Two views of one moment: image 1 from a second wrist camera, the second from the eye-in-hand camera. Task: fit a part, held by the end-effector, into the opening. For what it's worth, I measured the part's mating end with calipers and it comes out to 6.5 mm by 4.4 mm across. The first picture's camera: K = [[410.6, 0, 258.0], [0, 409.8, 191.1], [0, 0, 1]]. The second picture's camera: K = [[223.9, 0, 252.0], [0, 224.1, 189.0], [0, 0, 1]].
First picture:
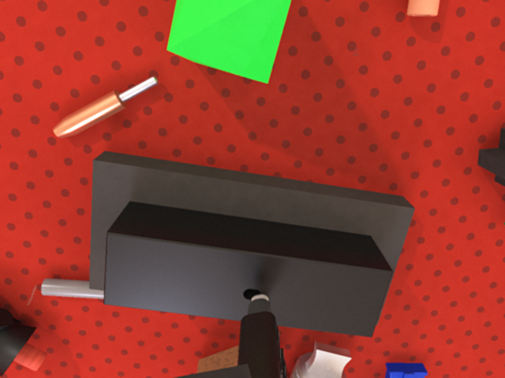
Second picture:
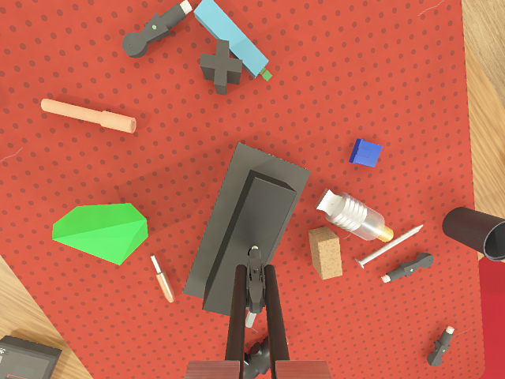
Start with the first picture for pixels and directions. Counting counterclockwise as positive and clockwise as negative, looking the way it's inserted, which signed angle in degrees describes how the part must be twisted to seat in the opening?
-21.5°
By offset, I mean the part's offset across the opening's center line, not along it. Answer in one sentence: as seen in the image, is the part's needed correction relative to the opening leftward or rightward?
Its needed correction is leftward.
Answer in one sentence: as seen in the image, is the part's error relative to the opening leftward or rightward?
Its error is rightward.
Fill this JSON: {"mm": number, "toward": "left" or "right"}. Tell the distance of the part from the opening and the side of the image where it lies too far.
{"mm": 2.9, "toward": "right"}
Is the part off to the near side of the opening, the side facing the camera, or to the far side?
far
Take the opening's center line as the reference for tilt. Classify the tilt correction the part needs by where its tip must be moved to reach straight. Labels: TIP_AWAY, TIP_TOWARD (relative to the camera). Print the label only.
TIP_TOWARD
